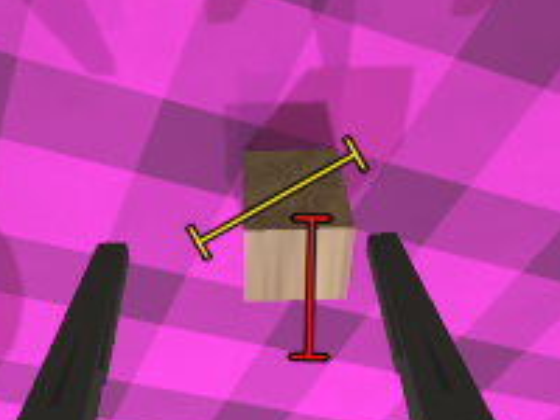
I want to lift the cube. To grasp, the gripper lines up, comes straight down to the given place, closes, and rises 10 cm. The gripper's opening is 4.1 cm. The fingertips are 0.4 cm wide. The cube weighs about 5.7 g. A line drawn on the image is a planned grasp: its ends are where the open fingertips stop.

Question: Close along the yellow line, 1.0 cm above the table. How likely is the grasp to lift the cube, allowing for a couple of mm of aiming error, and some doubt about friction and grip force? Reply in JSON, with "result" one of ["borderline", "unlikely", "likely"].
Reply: {"result": "unlikely"}
